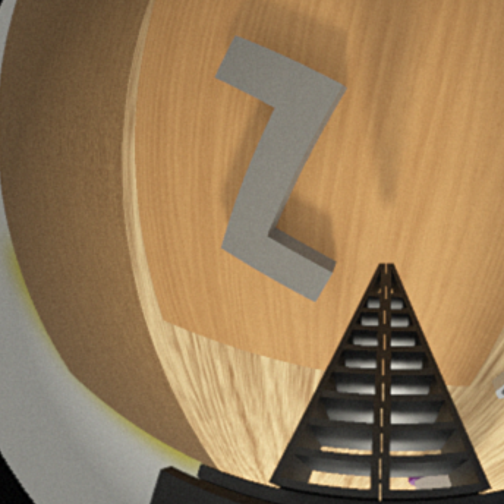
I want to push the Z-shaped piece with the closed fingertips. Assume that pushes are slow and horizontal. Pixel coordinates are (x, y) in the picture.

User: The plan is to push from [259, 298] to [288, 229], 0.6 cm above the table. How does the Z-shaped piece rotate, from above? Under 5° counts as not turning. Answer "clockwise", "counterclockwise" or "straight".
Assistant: counterclockwise
